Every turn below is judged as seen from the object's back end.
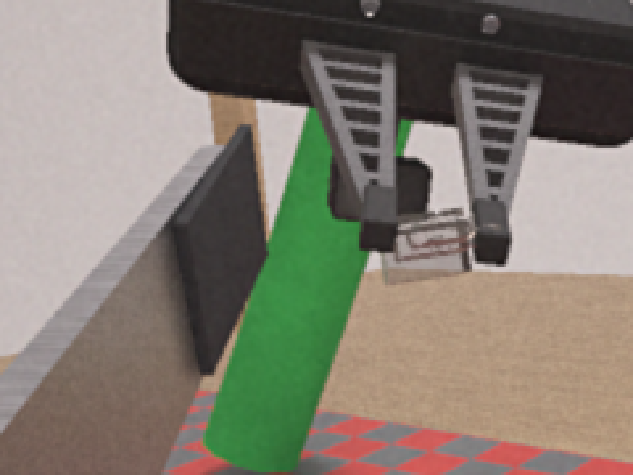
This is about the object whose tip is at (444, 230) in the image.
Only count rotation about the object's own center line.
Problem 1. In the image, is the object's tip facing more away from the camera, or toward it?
toward

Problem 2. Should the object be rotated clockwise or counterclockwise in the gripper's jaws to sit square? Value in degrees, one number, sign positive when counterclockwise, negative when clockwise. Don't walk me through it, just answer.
14.5
